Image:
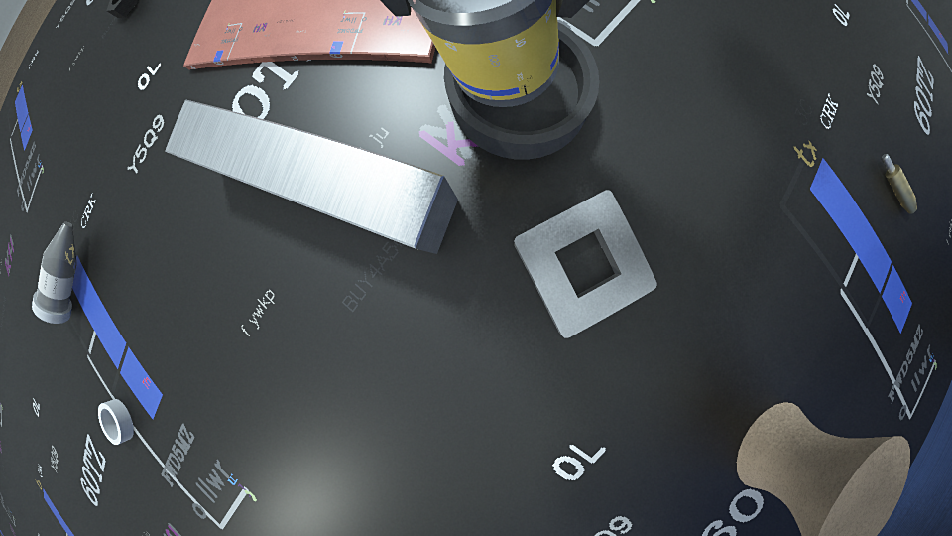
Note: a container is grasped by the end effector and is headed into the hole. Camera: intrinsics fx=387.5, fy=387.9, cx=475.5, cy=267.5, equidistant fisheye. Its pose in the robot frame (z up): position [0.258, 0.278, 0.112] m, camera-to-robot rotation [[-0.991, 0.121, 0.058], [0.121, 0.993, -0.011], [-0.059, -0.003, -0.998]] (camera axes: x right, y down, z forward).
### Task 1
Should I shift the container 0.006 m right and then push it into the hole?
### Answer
Not yet. Tilt the container's top 9 degrees right, pivoting on its leading end. Then make that move, and guide it straight in.
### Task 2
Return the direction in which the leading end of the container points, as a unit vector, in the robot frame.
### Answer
[-0.15, 0.03, -0.99]
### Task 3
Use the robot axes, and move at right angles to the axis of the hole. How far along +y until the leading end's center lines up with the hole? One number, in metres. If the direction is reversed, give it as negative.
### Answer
0.002
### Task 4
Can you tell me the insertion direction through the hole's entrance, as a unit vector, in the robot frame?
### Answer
[0.00, 0.00, -1.00]
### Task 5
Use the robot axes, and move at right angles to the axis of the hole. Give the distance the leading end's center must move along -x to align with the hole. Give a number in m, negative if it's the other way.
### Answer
0.005
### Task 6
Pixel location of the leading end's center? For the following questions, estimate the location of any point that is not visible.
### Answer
(506, 63)
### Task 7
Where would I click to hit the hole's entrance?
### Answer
(522, 72)
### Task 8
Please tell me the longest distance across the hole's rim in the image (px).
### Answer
126 px
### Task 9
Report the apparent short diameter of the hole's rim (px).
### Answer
105 px
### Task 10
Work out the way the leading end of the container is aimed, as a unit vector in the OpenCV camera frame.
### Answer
[0.21, 0.01, 0.98]
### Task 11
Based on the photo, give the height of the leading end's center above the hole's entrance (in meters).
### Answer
0.004 m
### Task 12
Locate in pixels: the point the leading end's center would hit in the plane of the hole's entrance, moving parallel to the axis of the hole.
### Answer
(506, 69)
